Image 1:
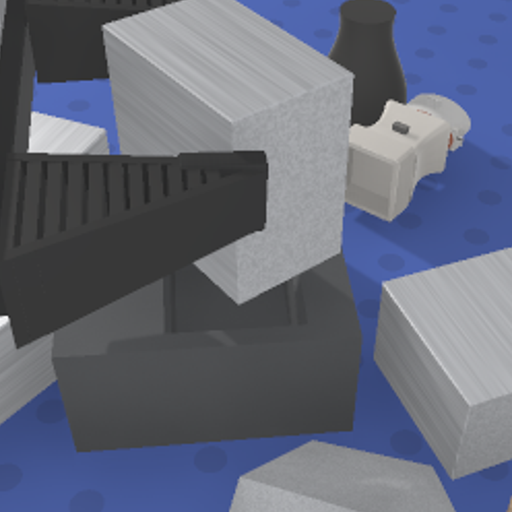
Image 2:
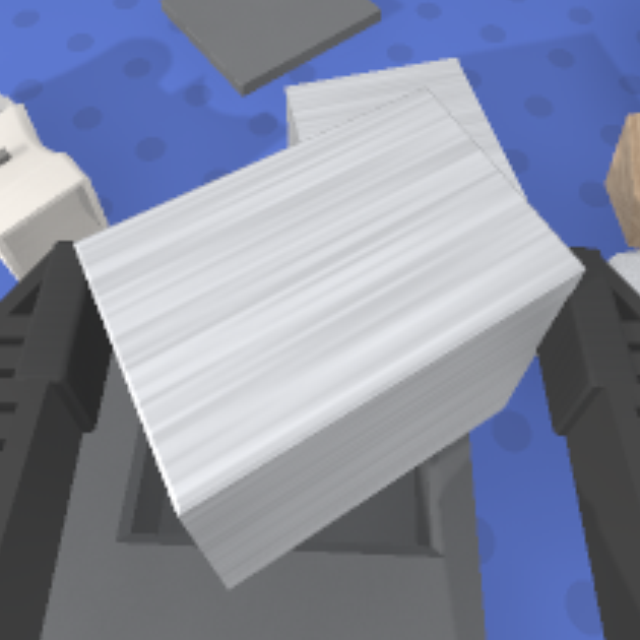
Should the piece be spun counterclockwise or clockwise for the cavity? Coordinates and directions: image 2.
Clockwise
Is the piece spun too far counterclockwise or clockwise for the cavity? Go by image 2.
Counterclockwise
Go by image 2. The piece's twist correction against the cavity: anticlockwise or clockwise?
The twist correction is clockwise.
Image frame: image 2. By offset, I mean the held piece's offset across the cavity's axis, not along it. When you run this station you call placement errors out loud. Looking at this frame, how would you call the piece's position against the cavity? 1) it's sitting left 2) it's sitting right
2
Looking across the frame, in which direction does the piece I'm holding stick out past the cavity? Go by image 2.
To the right.
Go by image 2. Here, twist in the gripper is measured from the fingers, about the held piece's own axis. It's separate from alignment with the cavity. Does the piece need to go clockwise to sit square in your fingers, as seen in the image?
Yes
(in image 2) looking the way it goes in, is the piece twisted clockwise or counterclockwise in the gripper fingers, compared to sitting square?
counterclockwise
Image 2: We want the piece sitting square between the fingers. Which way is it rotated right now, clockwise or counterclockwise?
Right now it's rotated counterclockwise, by 30°.
